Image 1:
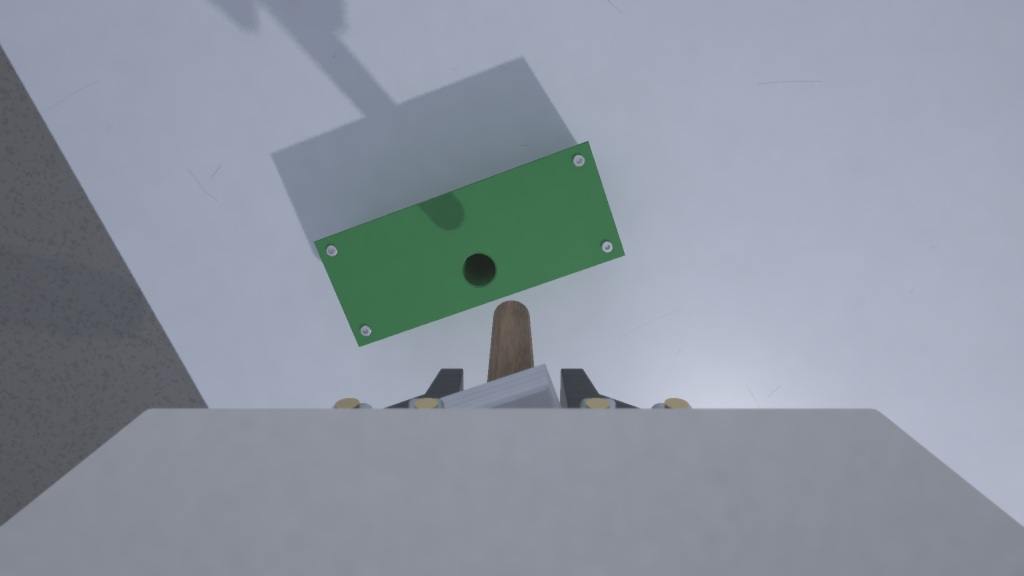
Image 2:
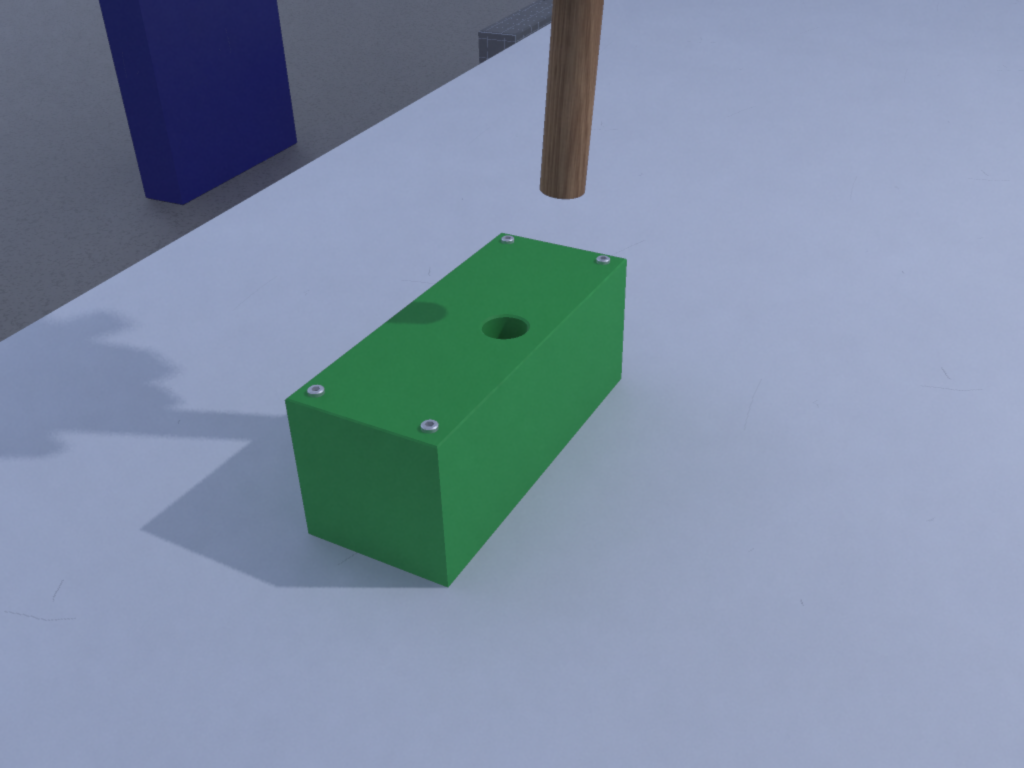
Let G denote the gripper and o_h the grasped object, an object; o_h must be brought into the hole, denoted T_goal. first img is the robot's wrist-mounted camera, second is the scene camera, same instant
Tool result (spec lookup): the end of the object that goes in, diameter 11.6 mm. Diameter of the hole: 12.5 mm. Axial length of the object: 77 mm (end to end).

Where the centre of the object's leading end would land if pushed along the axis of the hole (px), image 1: [514, 291]
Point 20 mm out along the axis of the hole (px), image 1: [474, 280]
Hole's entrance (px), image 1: [478, 270]
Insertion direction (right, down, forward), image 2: [0.02, 0.83, 0.55]
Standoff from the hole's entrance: 38 mm
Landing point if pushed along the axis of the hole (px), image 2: [561, 320]
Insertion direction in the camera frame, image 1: [0.03, -0.21, 0.98]

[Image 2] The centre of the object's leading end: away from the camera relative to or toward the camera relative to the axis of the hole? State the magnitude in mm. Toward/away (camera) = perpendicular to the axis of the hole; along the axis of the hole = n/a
Away, 3 mm

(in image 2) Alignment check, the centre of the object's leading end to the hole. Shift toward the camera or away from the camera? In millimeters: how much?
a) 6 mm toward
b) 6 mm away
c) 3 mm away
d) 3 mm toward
d
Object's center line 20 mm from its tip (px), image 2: [568, 112]
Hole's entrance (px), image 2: [504, 326]
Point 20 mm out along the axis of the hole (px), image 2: [502, 259]
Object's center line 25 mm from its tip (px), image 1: [511, 348]
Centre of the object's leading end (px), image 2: [562, 189]
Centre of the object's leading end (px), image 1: [511, 317]

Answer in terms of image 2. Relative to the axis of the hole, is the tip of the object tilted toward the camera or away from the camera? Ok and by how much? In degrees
Away, 2.1°

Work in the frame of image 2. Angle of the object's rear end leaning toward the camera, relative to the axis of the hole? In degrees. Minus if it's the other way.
2.1

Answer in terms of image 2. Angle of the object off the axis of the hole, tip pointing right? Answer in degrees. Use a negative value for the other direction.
-4.1

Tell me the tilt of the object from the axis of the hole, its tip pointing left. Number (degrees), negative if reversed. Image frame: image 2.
4.1
